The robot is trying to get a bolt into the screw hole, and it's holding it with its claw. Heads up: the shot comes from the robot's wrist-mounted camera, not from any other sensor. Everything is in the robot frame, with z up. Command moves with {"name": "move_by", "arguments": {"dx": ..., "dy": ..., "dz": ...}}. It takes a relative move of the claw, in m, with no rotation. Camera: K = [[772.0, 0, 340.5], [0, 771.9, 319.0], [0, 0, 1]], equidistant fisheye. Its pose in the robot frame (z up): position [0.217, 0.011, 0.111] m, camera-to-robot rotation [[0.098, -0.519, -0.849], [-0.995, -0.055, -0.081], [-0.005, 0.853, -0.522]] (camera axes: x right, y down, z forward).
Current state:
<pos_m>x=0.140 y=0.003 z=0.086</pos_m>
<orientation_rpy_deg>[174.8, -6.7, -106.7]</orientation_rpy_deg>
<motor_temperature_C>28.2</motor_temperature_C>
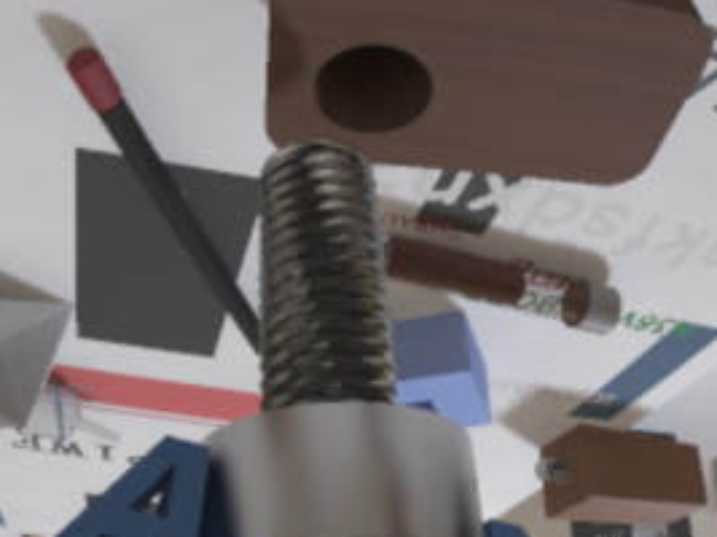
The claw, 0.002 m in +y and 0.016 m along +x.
{"name": "move_by", "arguments": {"dx": 0.016, "dy": 0.002, "dz": 0.000}}
